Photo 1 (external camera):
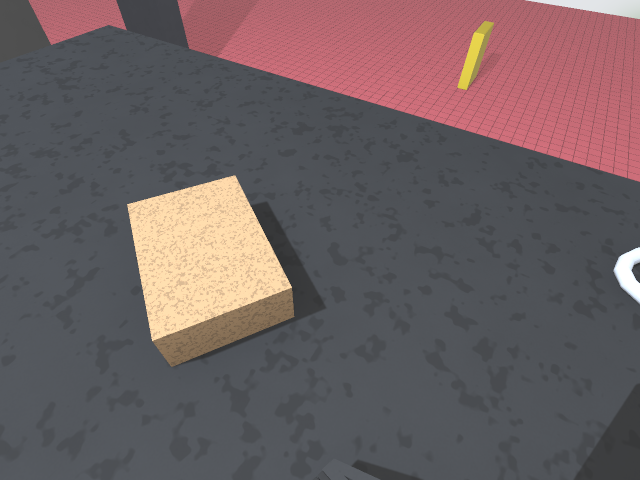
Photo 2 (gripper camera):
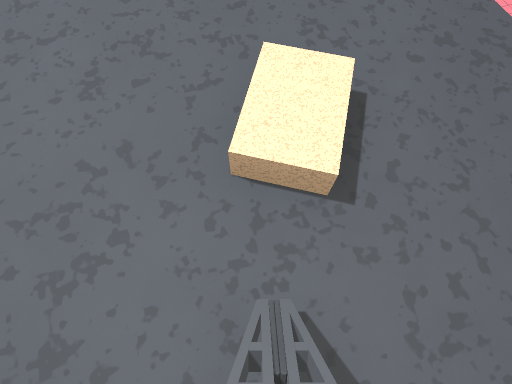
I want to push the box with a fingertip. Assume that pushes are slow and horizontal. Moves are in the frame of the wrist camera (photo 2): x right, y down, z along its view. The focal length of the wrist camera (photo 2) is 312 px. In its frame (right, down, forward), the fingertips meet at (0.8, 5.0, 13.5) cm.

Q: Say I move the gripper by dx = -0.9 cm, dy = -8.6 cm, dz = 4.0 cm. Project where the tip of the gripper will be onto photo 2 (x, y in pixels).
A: (253, 127)

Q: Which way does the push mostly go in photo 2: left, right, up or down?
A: up

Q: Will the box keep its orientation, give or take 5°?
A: No
